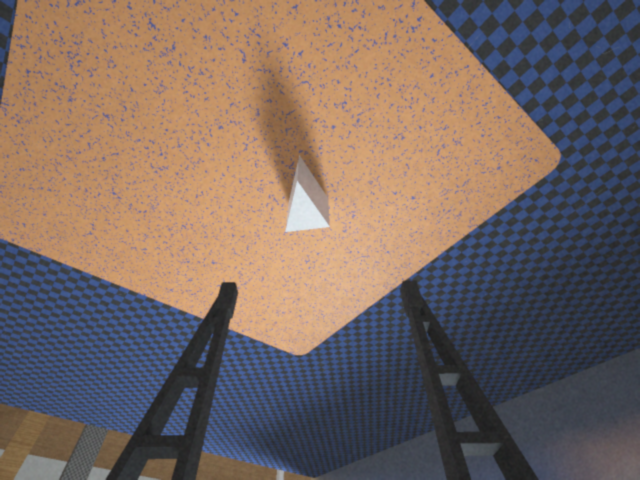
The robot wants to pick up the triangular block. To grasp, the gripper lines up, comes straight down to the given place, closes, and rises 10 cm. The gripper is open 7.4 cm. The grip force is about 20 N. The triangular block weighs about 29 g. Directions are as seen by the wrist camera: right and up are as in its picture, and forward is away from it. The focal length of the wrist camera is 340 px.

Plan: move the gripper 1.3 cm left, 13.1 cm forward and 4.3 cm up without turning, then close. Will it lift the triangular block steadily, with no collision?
Yes.

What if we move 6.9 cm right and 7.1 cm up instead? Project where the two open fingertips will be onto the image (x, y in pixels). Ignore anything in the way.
[389, 130] and [552, 129]

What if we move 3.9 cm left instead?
[151, 287] and [315, 285]
